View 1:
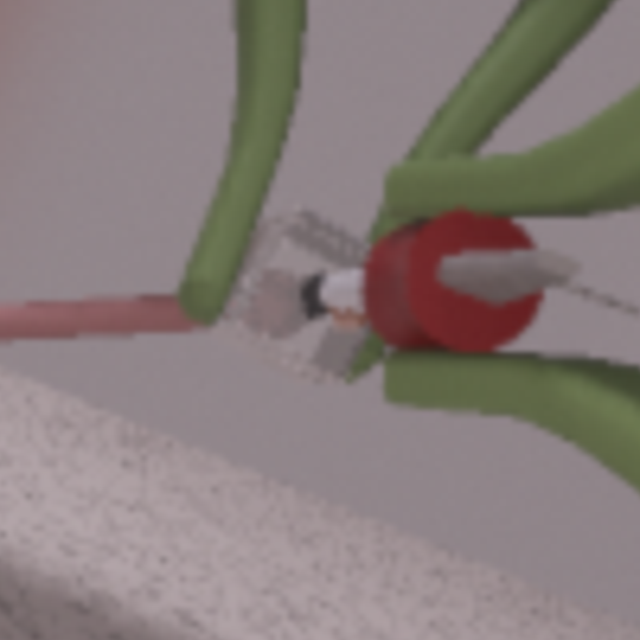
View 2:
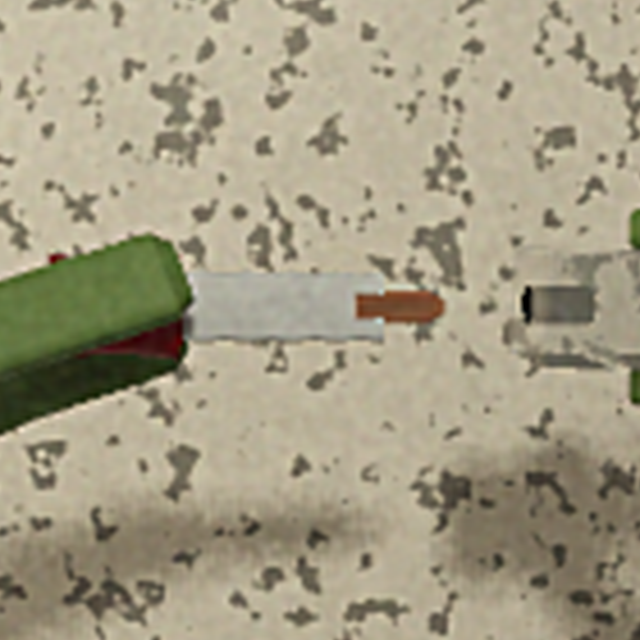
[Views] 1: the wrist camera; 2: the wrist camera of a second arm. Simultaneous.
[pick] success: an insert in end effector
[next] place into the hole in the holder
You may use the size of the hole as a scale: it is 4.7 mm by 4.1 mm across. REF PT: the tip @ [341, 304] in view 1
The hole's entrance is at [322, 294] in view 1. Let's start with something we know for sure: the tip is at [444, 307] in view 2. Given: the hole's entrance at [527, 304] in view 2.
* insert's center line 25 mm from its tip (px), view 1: [415, 290]
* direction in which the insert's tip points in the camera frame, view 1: [-0.09, 0.07, 0.99]
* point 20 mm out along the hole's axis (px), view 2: [341, 300]
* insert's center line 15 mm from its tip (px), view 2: [303, 307]
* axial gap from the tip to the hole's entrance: 8.7 mm
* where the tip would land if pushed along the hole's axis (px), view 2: [524, 309]
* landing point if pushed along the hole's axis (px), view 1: [321, 308]
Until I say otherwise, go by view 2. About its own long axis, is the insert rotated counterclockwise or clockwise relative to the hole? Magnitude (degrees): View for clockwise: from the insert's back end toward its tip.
Can't tell exactly from this view: somewhere between 13° clockwise and 22° counterclockwise. A closer look or another angle would help.
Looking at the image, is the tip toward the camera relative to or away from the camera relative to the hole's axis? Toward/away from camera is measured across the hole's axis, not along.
away
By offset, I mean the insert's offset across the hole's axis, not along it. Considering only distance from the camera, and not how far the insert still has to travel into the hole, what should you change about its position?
Move it closer to the camera
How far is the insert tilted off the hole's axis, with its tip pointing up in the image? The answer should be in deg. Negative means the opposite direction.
+1
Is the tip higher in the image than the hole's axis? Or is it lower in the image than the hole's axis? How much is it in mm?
lower, 0.5 mm
